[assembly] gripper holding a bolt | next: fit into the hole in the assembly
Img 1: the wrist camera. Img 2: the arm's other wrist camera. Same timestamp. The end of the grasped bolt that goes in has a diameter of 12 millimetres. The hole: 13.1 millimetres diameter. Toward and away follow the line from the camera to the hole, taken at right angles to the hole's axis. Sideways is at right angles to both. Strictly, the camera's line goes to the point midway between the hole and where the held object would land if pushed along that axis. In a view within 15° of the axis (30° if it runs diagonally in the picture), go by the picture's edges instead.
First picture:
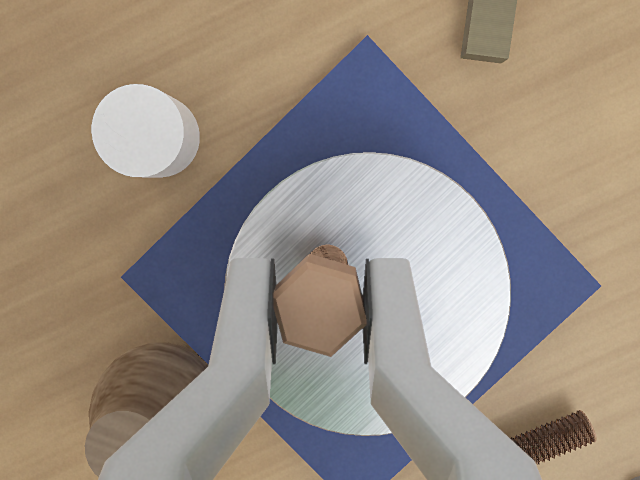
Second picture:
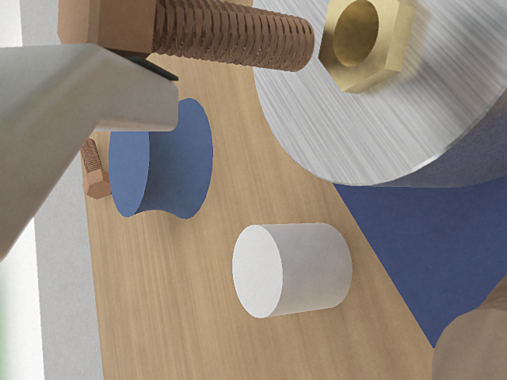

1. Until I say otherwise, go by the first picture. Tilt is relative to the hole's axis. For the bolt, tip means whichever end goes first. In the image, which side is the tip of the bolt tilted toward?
Right
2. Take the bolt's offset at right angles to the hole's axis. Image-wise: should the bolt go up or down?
Down
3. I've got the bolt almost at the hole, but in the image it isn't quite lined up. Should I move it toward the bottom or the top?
bottom
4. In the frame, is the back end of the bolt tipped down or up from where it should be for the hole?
down
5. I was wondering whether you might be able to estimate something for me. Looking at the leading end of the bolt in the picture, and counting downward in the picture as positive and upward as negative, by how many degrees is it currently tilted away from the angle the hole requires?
-4°
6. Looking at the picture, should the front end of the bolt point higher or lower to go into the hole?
lower
